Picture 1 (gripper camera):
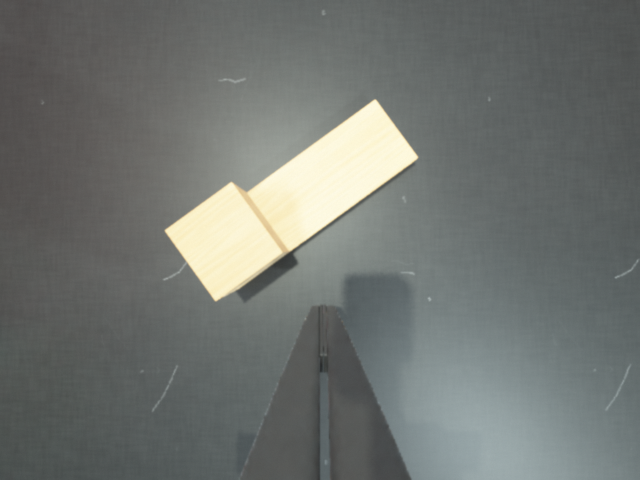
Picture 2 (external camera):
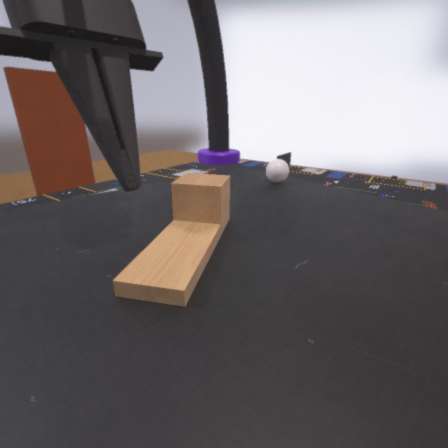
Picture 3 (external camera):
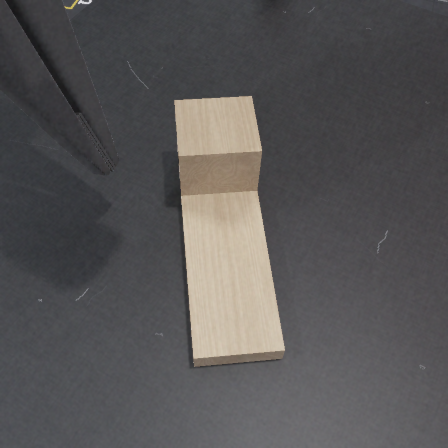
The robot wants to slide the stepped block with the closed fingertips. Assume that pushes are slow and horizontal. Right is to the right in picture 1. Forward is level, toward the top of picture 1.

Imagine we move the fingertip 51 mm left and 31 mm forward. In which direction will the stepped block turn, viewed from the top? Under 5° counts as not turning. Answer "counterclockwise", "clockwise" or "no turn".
clockwise

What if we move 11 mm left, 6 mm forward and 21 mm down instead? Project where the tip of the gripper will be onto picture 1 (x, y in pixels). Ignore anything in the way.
(303, 294)

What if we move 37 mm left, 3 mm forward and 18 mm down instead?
(258, 299)

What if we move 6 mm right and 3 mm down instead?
(334, 310)

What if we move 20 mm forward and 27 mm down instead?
(322, 269)

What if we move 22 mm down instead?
(322, 303)
